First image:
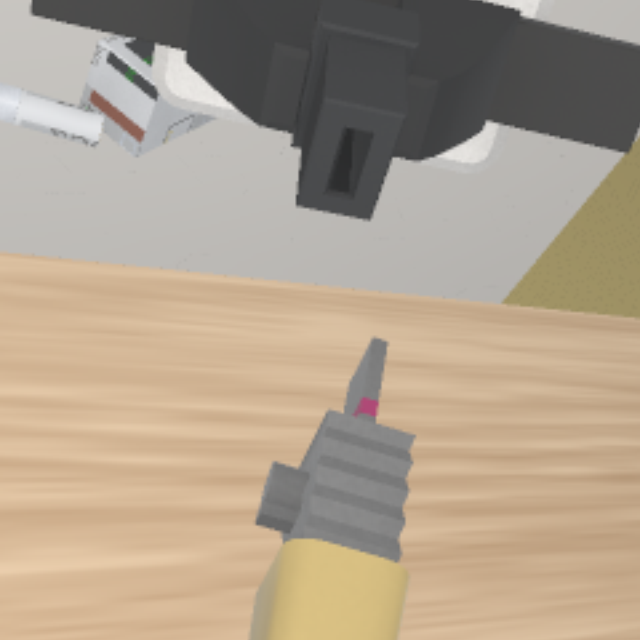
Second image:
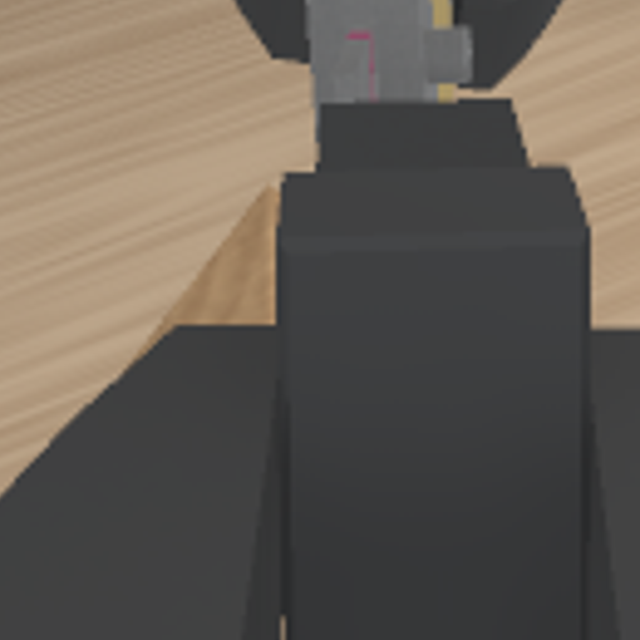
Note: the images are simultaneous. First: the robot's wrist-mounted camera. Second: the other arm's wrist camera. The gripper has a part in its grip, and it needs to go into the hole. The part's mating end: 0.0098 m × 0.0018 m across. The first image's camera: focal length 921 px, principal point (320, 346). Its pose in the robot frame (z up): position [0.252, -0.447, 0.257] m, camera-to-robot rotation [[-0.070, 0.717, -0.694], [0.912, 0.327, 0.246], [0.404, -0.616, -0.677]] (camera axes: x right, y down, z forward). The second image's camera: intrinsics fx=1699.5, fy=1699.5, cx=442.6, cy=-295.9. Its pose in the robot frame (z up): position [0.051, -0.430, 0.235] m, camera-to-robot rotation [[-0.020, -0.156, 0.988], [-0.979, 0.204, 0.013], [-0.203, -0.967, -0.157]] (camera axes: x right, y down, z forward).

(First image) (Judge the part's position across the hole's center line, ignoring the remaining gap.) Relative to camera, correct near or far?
Near
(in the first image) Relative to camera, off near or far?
Far
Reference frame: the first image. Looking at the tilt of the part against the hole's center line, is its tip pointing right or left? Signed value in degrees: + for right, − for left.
6.4
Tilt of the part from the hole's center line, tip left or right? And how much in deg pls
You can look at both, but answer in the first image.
Right, 6.4°
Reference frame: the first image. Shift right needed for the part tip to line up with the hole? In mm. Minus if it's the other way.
-3
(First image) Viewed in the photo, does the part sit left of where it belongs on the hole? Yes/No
No
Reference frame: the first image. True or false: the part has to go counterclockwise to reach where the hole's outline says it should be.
True.
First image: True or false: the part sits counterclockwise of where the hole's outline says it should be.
False.
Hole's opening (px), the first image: (348, 164)
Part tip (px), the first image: (367, 362)
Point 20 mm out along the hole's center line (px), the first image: (343, 268)
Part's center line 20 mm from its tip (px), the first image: (343, 506)
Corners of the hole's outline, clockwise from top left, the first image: (346, 130), (369, 135), (350, 196), (328, 192)
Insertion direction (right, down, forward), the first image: [0.05, -0.77, 0.64]
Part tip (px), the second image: (348, 133)
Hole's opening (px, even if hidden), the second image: (417, 255)
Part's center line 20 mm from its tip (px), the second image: (374, 58)
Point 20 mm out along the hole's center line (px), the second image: (407, 139)
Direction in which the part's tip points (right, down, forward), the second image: [-0.06, 0.08, -0.99]
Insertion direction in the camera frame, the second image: [0.05, 0.09, -0.99]
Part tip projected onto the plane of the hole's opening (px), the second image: (345, 313)
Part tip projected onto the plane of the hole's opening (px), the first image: (372, 189)
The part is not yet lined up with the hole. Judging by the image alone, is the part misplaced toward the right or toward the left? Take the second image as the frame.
Toward the left
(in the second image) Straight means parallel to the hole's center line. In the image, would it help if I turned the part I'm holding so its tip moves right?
Yes
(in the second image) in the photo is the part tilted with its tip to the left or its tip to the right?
left
